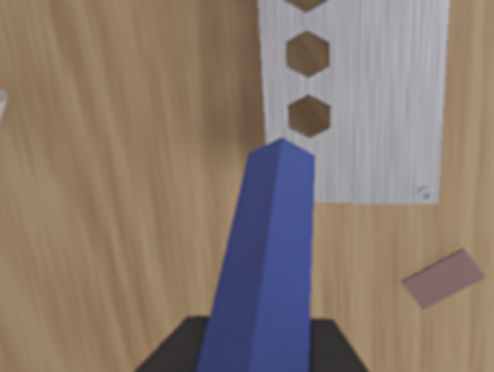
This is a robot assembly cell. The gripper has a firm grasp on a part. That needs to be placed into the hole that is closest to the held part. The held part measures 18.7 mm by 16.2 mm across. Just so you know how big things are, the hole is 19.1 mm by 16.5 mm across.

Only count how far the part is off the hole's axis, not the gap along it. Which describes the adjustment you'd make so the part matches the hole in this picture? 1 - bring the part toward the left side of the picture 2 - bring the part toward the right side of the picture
2
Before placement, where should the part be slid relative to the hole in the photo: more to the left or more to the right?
It should be slid more to the right.
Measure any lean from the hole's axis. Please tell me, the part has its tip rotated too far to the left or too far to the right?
Too far to the left.
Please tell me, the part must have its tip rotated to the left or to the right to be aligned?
To the right.
